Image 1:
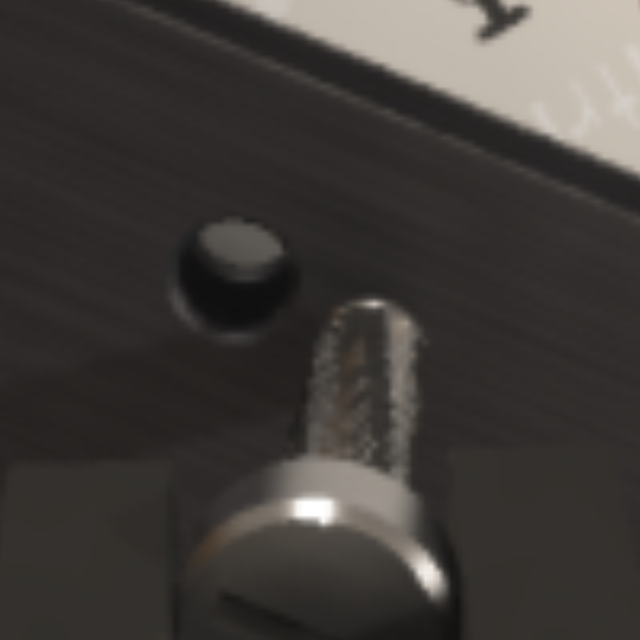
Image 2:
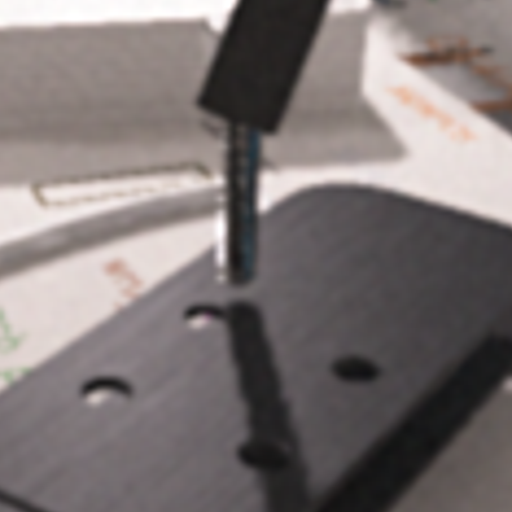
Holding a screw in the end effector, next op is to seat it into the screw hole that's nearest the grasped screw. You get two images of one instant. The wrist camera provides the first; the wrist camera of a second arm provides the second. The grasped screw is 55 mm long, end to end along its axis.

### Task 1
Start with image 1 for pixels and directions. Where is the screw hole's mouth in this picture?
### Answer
(233, 280)
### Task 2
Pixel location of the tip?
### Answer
(371, 350)
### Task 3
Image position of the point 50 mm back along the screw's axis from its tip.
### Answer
(317, 609)
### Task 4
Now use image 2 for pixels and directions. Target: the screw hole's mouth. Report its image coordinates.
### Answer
(207, 315)
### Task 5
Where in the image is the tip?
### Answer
(237, 277)
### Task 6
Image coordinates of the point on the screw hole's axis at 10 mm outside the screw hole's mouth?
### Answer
(209, 270)
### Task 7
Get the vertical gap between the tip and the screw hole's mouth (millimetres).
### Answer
3.7 mm
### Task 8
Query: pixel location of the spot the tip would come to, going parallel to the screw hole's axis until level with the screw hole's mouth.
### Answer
(236, 293)
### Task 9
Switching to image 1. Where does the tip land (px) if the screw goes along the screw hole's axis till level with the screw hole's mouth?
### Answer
(371, 336)
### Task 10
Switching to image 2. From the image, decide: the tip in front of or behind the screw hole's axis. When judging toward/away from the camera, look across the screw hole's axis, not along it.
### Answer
behind
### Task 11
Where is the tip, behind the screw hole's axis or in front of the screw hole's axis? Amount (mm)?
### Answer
behind, 9.3 mm
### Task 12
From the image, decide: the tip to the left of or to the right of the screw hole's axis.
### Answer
right
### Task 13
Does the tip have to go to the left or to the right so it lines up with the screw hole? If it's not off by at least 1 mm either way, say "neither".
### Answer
left
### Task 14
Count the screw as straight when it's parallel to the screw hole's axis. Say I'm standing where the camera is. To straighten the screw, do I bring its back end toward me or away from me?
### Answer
Away
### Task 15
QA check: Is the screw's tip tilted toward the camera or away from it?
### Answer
The tip is tilted 3° away from the camera.
